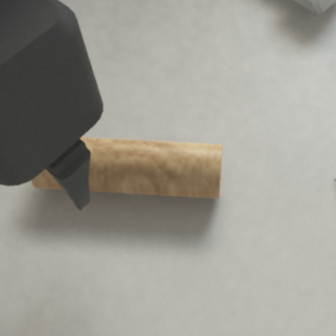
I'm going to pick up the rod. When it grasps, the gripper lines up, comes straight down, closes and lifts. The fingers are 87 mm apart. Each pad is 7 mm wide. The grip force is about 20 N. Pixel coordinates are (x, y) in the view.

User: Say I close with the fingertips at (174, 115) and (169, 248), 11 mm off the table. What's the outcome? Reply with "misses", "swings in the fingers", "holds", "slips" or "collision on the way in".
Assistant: holds
